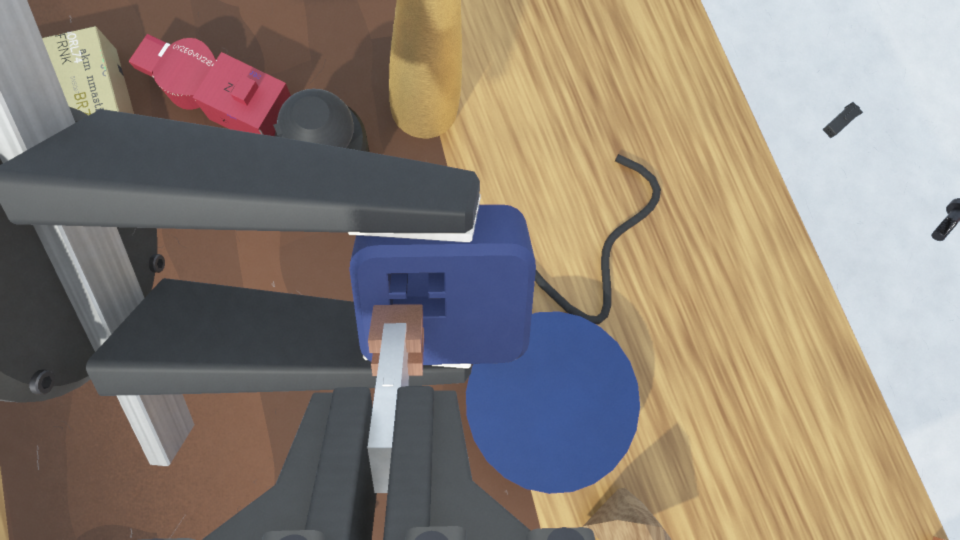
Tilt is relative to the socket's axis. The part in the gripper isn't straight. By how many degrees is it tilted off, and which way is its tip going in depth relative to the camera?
2°, tip toward the camera
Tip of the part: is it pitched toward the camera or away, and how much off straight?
Toward, 2°
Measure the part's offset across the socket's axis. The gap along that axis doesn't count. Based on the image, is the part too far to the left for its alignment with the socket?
Yes
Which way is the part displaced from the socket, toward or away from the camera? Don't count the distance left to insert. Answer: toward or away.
away
